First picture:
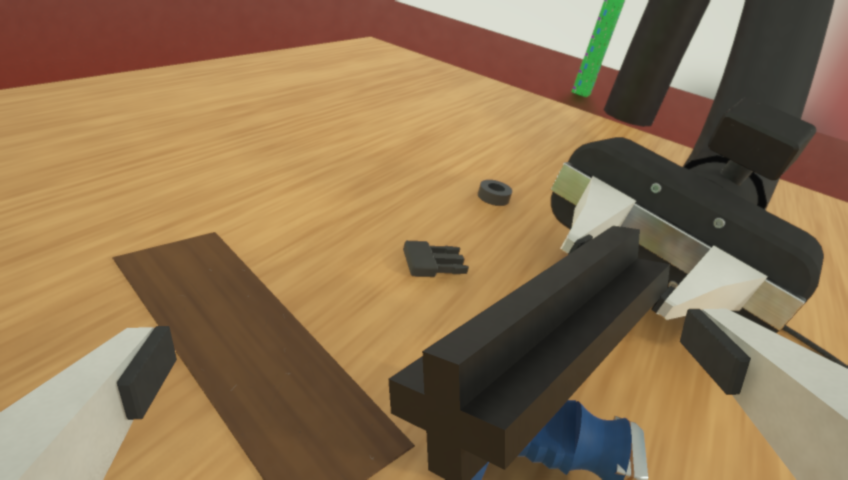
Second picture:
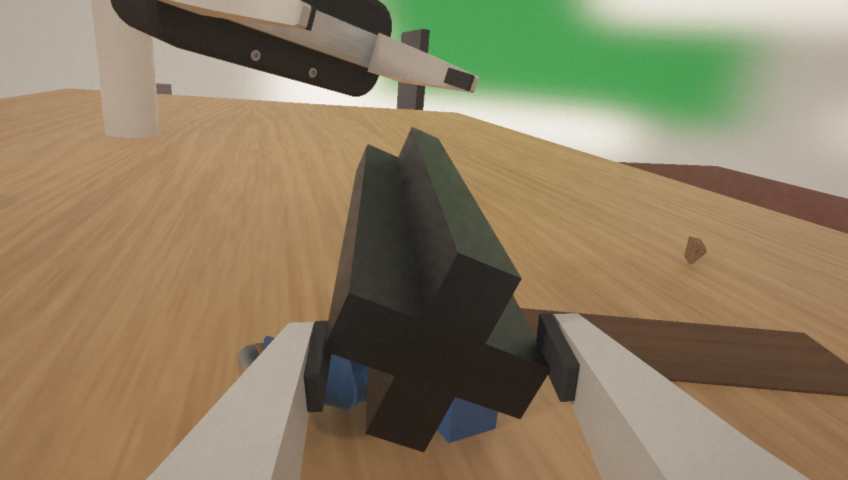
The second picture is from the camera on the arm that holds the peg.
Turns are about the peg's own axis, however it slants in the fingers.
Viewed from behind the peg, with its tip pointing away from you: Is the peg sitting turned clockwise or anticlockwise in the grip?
Clockwise
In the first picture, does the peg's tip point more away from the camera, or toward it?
Toward
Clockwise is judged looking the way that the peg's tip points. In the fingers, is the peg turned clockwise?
Yes
